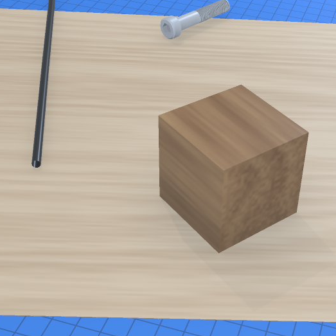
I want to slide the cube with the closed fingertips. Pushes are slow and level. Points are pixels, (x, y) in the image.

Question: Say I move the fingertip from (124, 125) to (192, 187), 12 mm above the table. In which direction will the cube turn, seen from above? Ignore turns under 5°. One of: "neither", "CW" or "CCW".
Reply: CCW
